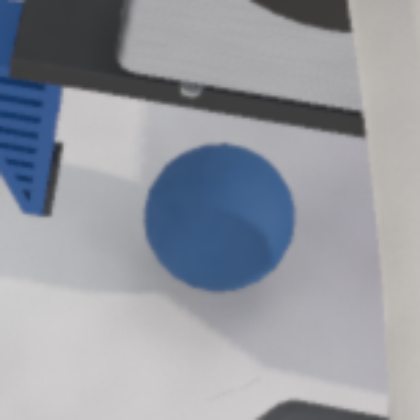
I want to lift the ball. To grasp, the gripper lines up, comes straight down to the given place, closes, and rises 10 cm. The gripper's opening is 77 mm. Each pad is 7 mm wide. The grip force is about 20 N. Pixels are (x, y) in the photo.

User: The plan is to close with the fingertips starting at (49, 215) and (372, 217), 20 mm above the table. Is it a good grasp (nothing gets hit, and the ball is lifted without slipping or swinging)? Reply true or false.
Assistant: true
